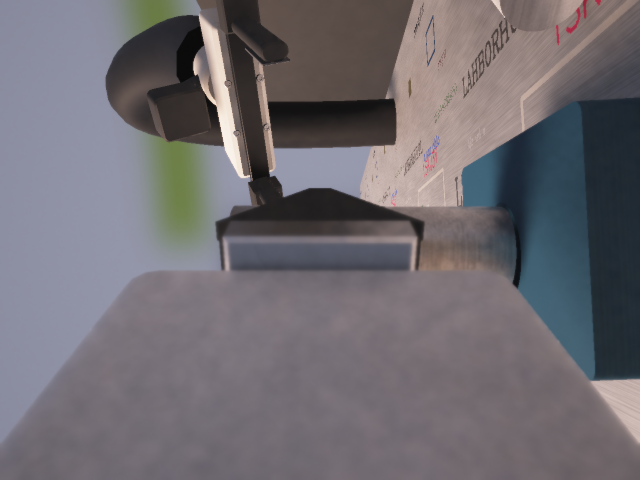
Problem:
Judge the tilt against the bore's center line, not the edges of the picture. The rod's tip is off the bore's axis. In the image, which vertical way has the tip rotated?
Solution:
Down
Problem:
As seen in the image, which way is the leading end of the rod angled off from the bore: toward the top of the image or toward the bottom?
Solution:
bottom
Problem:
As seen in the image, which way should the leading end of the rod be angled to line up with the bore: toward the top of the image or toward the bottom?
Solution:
top
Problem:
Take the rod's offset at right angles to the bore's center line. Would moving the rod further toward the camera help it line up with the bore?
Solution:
No
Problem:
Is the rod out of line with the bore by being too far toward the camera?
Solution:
Yes
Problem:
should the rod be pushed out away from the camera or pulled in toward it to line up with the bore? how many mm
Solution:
pushed out away from the camera, 4 mm
